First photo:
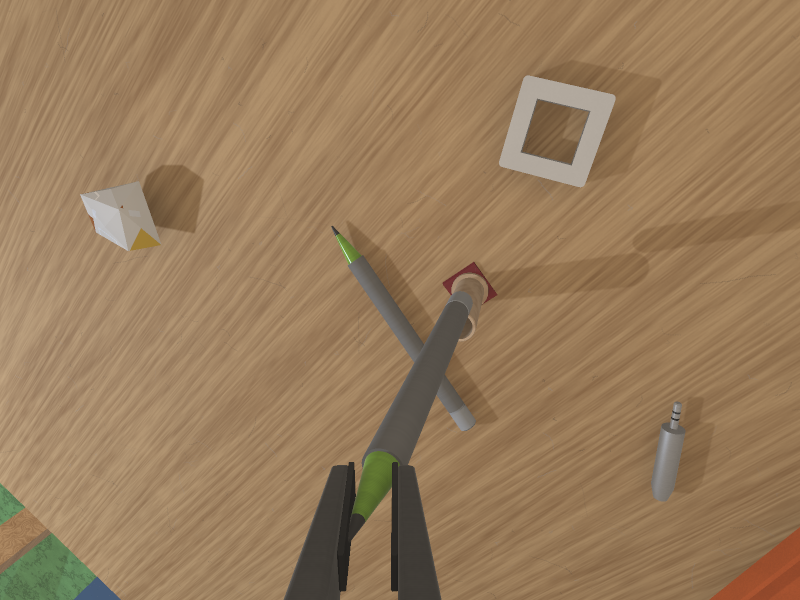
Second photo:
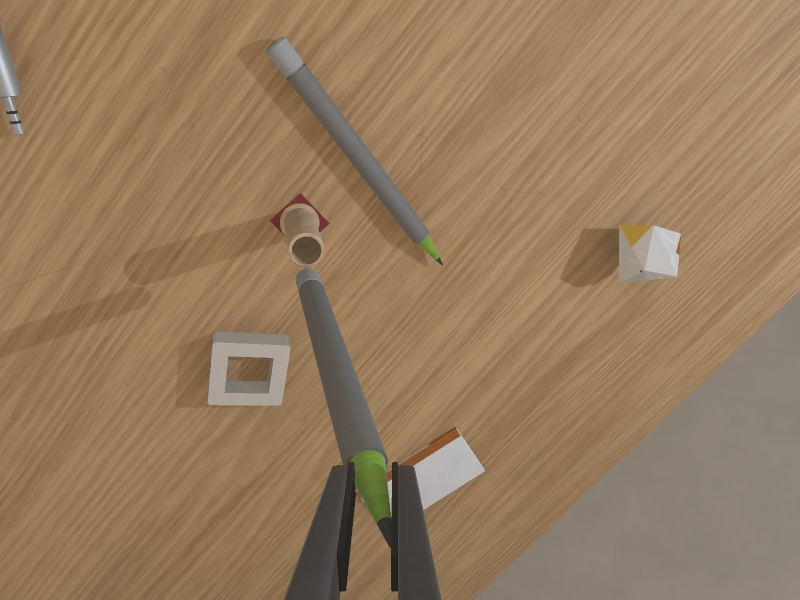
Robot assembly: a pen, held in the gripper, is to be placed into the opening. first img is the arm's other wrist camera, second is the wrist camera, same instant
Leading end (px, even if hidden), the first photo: (461, 301)
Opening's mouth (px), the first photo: (458, 326)
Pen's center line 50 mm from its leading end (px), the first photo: (436, 353)
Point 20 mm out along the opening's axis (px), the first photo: (452, 348)
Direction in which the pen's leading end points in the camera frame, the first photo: [0.27, -0.34, 0.90]
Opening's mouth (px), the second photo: (306, 250)
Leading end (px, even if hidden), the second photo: (307, 278)
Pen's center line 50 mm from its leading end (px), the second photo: (326, 337)
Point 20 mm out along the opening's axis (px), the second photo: (310, 267)
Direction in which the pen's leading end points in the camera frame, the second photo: [-0.27, -0.42, 0.86]
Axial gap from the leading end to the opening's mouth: 0.4 mm
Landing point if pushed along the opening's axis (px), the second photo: (307, 278)
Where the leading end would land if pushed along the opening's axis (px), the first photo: (461, 301)
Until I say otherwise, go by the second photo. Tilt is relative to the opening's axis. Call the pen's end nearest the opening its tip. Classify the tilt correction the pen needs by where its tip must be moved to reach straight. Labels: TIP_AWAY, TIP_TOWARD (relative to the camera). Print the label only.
TIP_AWAY
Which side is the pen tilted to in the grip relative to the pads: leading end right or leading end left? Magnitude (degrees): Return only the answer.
Left, 16°
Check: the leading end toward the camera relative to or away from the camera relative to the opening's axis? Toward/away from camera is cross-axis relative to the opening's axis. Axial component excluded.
Away
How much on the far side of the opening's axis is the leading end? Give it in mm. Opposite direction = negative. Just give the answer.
+11.6
